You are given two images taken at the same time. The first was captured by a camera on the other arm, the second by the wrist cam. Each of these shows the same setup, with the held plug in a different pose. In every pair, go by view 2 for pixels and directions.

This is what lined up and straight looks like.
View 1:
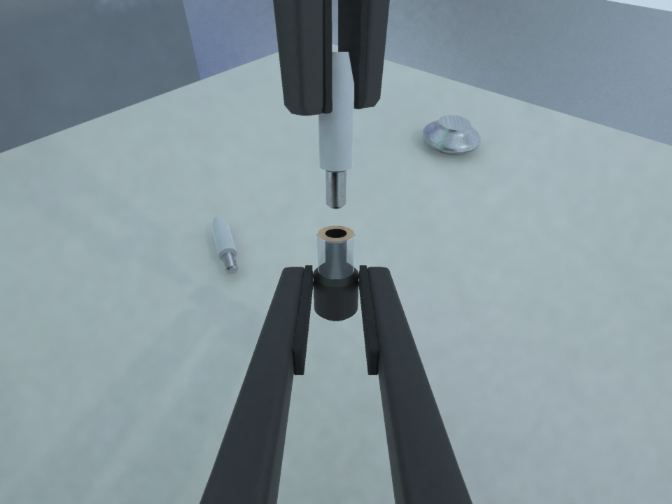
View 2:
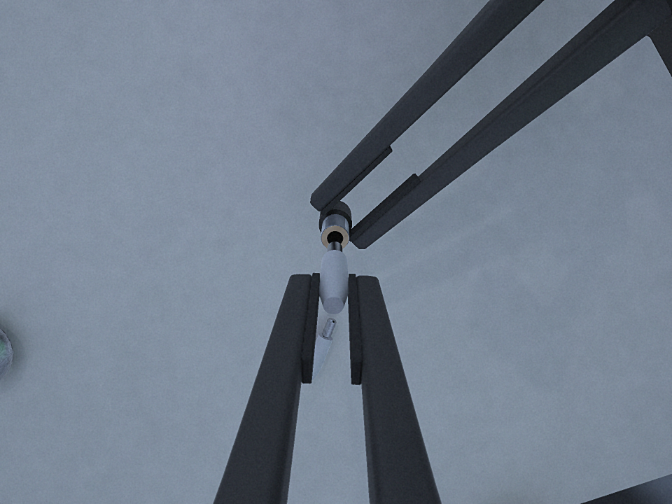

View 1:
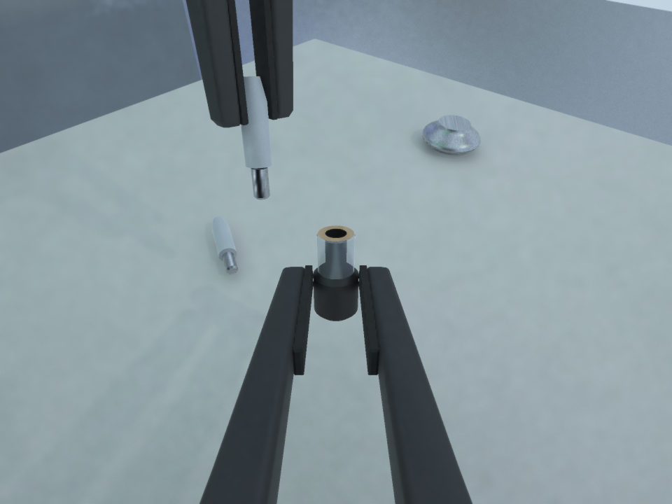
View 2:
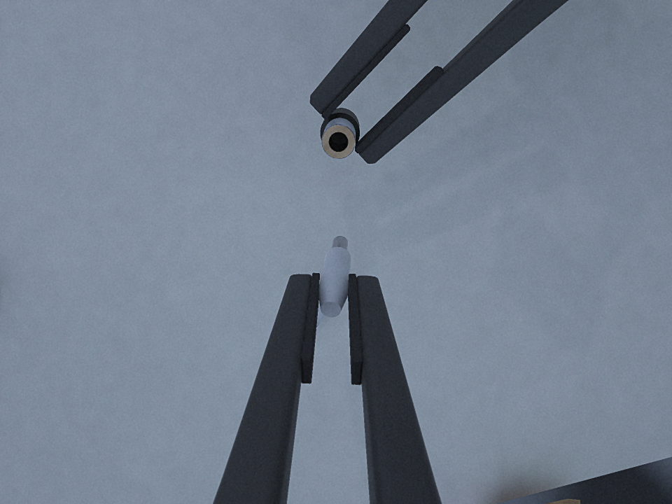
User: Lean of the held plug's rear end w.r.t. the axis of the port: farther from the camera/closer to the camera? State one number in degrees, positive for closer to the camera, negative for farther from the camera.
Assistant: -3
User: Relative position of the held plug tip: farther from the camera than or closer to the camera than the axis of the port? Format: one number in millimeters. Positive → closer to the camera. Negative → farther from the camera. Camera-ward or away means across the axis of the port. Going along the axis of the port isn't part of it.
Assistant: -34.2
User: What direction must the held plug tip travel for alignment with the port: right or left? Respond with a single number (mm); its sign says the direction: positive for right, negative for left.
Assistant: -4.0
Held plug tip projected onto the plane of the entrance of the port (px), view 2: (340, 239)
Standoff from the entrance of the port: 1.8 mm

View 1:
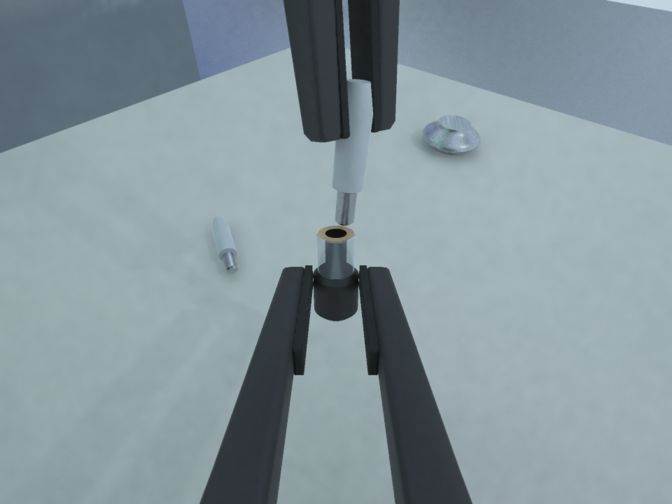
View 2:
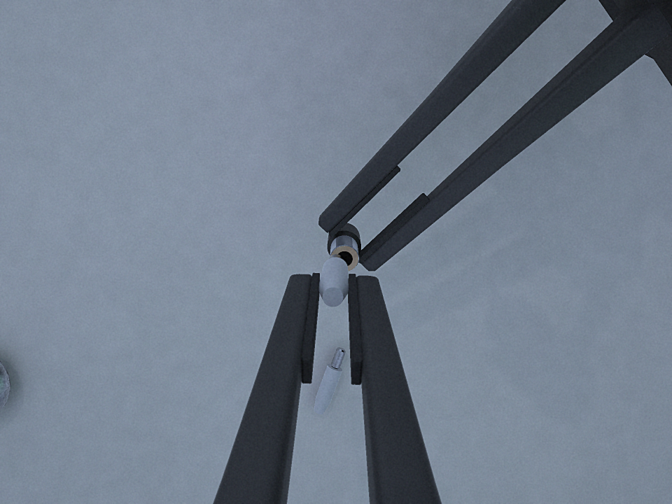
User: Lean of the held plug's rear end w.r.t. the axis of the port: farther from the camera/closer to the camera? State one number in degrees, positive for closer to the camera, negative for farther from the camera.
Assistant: 6
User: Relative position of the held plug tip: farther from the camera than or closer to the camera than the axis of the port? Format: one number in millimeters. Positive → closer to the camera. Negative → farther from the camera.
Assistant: 0.1
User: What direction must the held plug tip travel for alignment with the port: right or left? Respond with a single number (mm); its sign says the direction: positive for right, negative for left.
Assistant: 3.1
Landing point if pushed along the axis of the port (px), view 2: (336, 258)
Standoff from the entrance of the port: 2.4 mm

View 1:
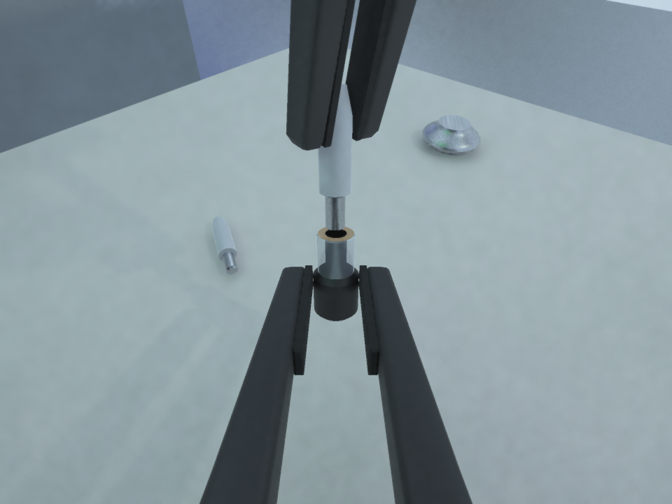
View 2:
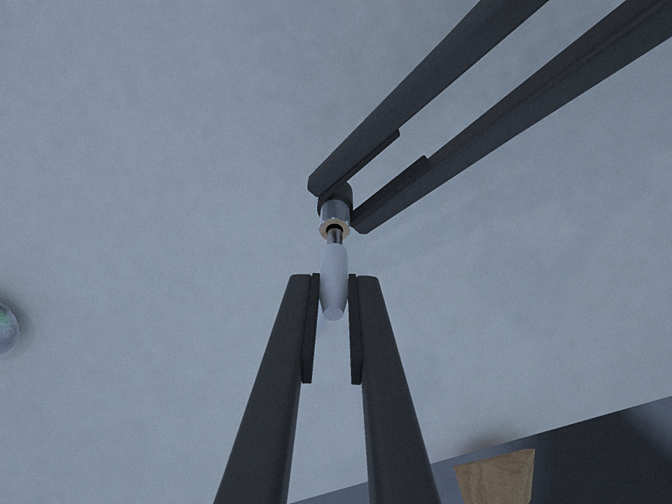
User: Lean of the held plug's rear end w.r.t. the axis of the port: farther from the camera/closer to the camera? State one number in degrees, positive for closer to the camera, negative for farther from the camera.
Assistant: 0
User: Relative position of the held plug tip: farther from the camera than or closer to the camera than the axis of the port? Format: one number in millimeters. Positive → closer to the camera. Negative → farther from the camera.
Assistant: -0.1
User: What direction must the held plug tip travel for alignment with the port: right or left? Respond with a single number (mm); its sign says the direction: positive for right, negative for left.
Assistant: -0.2
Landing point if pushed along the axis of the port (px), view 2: (335, 230)
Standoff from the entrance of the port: 1.4 mm

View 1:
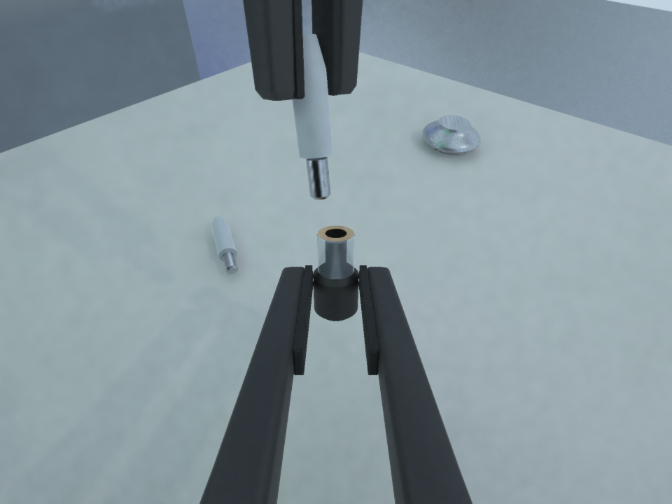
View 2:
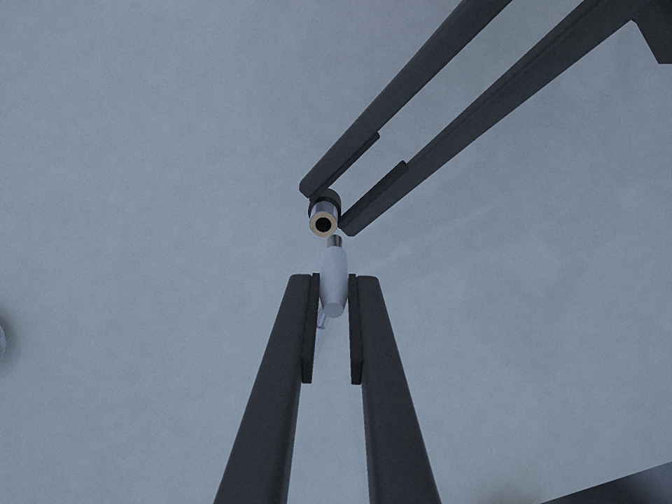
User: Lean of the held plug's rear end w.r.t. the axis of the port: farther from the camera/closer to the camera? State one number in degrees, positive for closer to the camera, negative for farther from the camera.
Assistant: -7
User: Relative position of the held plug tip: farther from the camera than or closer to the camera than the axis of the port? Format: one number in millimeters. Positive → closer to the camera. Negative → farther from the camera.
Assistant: -0.8
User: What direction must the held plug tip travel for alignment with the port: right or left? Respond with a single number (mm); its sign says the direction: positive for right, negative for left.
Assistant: -4.6
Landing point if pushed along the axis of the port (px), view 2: (335, 227)
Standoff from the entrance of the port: 11.5 mm

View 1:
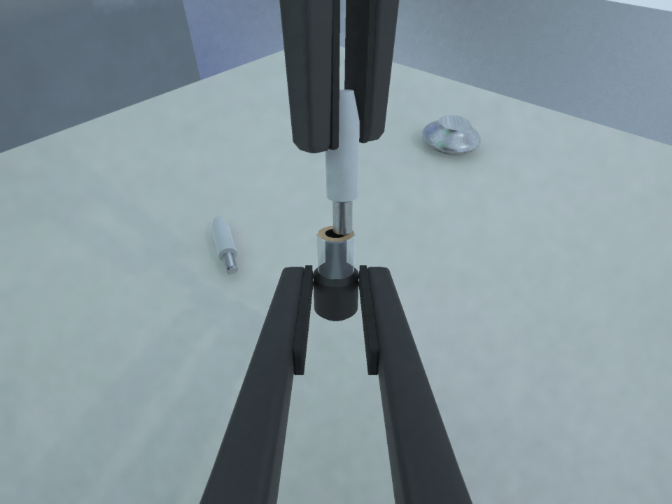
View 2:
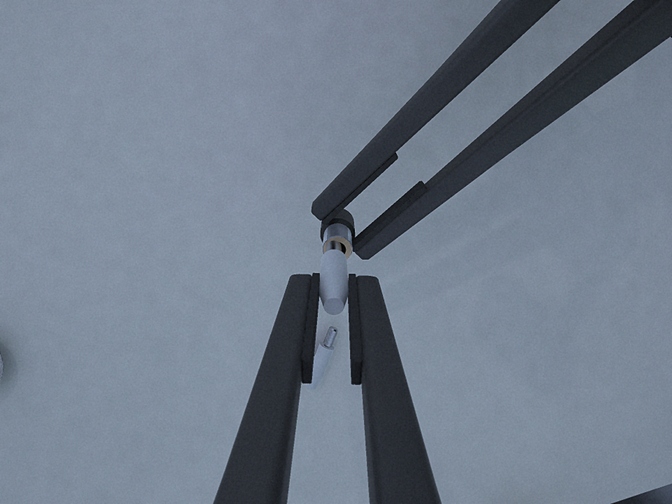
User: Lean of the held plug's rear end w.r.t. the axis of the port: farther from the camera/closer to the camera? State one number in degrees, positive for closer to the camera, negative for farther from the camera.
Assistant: -1
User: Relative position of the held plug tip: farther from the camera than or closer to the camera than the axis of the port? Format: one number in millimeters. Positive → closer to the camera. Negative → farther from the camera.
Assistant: 1.4
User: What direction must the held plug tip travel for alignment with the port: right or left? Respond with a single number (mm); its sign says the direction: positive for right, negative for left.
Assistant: 1.3
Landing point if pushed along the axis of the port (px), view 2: (333, 246)
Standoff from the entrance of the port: 0.2 mm
